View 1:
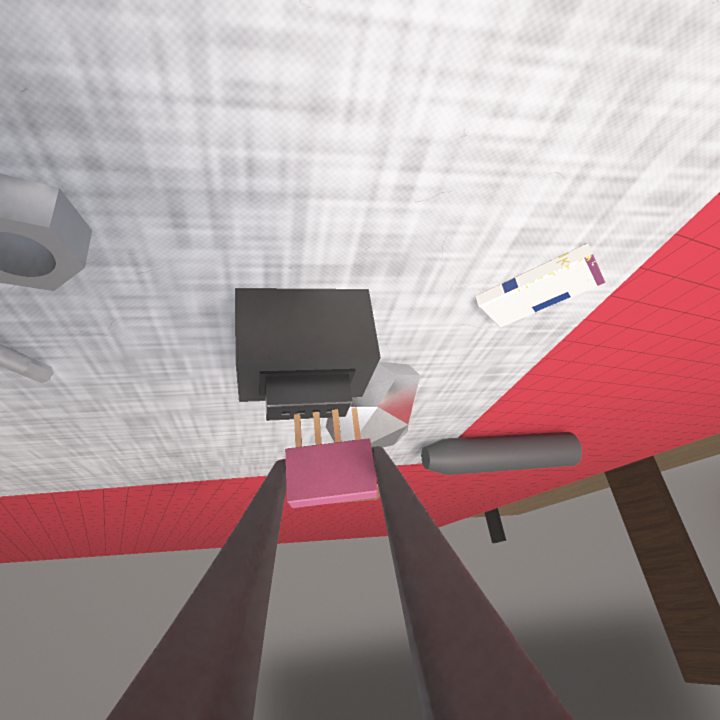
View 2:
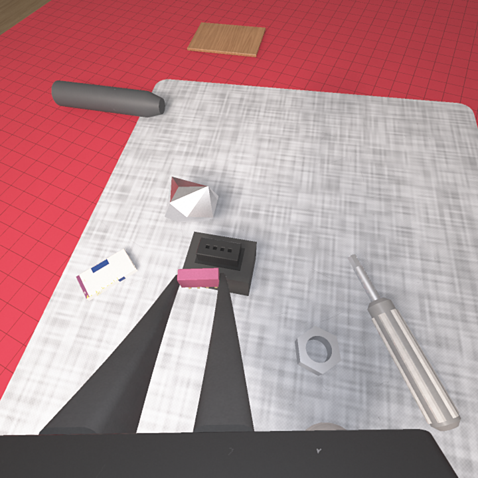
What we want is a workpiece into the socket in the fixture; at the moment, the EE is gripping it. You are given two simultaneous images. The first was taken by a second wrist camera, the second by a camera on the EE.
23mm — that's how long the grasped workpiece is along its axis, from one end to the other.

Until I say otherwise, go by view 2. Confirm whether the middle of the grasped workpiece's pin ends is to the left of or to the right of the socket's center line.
Left

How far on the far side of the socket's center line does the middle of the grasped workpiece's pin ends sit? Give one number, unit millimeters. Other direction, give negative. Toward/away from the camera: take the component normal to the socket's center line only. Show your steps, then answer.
View 2: leading end at (203, 287), socket at (218, 248)
View 1: leading end at (325, 412), socket at (308, 412)
Let g be the gap along the axis, d the offset away from view 2's camera, and s the offset to the right in view 2
s ≈ -15.4 mm
In view 2 it looks -20.7 mm out along the axis: 0.46 g + 0.89 d + 0.07 s = -20.7
In view 1 it looks 0.4 mm out along the axis: 0.93 g + 0.35 d + 0.13 s = 0.4
Solving: g = 13.5 mm, d = -29.0 mm
=> -29.0

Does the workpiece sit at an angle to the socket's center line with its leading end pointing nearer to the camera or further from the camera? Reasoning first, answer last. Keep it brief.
Leading end at (203, 287)
20 mm back along its center line: (198, 275)
If it were straight, that would be at (198, 274)
The difference has a component of 1.4 px nearer to the camera
At about 1.76 px/mm, that's 1.4 / 1.76 = 0.8 mm
Its tail end leans asin(0.8 / 20) = 2° that way, so its leading end points further from the camera
=> Further

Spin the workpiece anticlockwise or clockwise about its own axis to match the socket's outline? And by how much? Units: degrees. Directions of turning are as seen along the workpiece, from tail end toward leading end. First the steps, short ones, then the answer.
Across its leading end, its midline runs from (188, 287) to (217, 286)
Matched to the socket, that would run from (189, 284) to (217, 290)
So it's rolled about 13° anticlockwise
=> Clockwise, 13°
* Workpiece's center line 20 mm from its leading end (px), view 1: (332, 487)
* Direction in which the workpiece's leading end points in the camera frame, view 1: [-0.11, -0.86, 0.51]
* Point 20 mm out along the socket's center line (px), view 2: (215, 233)
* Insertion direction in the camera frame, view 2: [0.05, 0.48, 0.87]
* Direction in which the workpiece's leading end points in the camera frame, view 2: [0.04, 0.45, 0.89]
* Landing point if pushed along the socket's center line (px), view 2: (206, 294)
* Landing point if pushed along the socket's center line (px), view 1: (321, 366)

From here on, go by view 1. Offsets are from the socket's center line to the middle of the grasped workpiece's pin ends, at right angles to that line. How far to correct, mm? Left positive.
5.1 mm

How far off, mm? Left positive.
-5.1 mm
